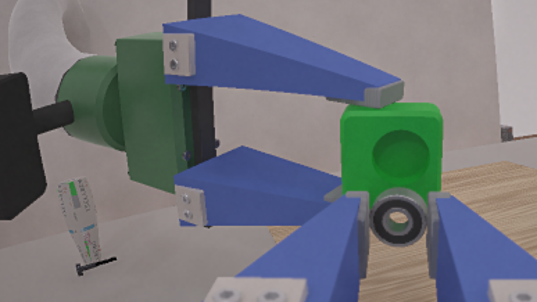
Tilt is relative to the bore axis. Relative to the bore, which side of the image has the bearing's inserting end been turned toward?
Right
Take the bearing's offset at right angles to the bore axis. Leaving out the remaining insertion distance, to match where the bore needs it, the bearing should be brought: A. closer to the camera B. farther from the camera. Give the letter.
A
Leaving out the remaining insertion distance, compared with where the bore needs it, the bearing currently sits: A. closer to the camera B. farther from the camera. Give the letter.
B
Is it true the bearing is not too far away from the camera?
No
